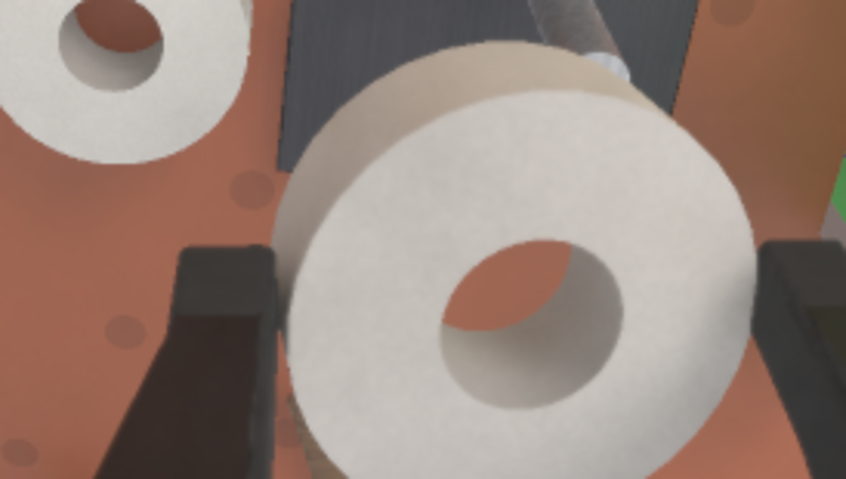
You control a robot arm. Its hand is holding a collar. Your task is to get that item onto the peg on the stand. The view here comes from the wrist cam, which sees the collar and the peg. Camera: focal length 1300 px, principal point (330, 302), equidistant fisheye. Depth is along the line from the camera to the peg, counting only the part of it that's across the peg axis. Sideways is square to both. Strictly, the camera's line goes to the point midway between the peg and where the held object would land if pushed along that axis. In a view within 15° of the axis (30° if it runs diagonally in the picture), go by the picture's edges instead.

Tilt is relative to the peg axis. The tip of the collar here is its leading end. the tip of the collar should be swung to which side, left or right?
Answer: right
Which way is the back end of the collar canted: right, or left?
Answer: It's canted right.
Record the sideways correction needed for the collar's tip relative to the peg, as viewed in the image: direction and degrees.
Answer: Right, 9.9°
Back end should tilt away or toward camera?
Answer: away
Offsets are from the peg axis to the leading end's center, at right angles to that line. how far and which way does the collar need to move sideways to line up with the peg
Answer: 17.0 mm right
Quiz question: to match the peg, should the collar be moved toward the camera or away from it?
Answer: Away from it
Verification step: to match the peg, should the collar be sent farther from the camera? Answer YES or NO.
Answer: YES
